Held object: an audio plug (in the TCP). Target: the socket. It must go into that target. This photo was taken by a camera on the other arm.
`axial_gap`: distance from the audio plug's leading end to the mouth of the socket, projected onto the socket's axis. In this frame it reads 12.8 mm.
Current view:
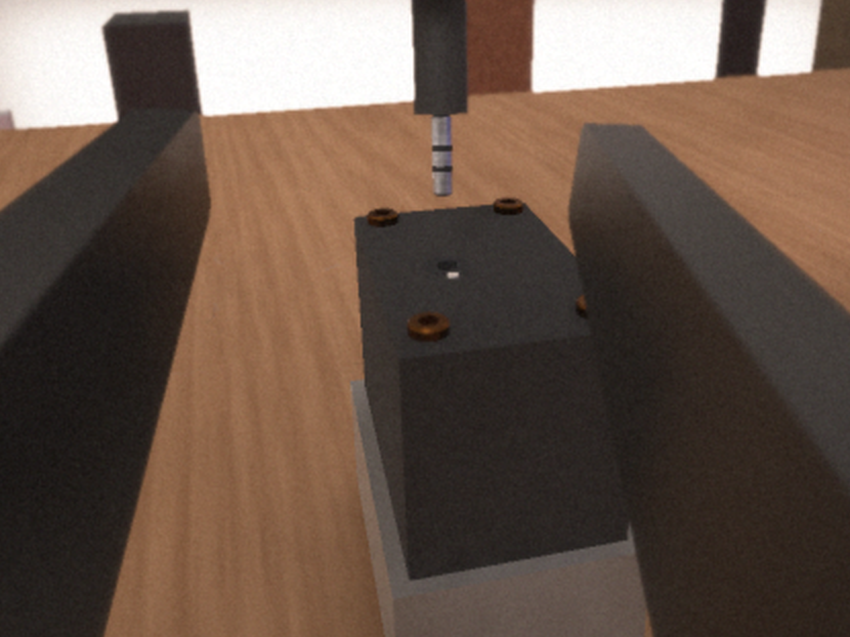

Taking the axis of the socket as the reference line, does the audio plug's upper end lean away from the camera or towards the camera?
Away
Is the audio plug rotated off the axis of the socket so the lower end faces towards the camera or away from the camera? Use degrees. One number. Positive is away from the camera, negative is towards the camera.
-11.1
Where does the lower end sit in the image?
(443, 195)
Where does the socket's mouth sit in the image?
(447, 265)
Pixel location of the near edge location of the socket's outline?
(447, 270)
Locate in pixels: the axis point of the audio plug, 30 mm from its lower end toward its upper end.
(439, 16)
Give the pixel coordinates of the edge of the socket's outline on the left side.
(435, 266)
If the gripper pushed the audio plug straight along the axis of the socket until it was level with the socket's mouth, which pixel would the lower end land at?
(444, 263)
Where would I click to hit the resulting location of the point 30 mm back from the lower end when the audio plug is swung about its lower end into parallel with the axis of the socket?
(438, 17)
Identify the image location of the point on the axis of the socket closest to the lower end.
(445, 197)
